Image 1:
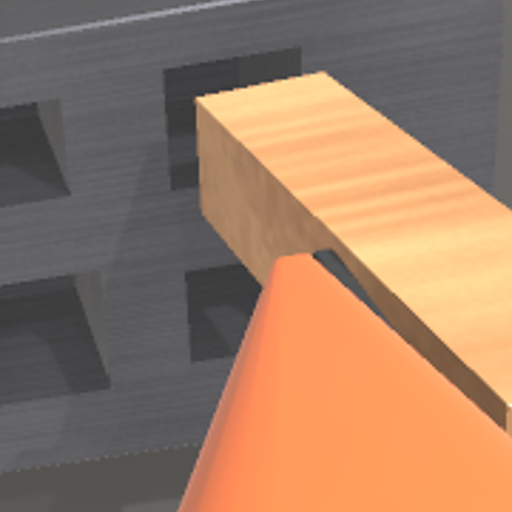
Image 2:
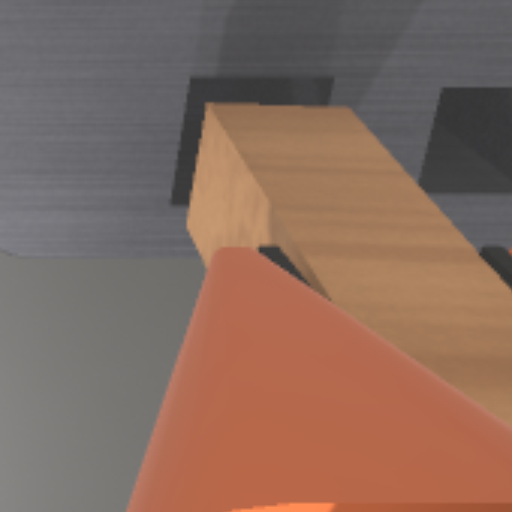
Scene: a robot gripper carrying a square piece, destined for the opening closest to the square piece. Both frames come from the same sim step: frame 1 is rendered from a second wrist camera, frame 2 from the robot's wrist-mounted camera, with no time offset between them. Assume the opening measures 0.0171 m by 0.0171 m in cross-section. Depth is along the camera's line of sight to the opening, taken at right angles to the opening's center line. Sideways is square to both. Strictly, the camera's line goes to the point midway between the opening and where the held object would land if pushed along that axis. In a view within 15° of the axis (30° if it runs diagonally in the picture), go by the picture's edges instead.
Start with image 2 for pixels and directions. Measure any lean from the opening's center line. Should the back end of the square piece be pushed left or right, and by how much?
Right, 3.8°
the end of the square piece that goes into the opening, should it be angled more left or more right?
left
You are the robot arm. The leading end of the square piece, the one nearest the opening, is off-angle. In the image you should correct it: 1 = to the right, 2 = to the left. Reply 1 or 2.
2
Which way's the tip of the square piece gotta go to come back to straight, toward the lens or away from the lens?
Toward
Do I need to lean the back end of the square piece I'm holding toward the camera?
No.
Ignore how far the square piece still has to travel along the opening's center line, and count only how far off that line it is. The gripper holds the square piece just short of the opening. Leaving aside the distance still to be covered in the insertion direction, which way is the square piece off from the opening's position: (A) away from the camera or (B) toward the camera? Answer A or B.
B
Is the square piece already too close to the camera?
Yes
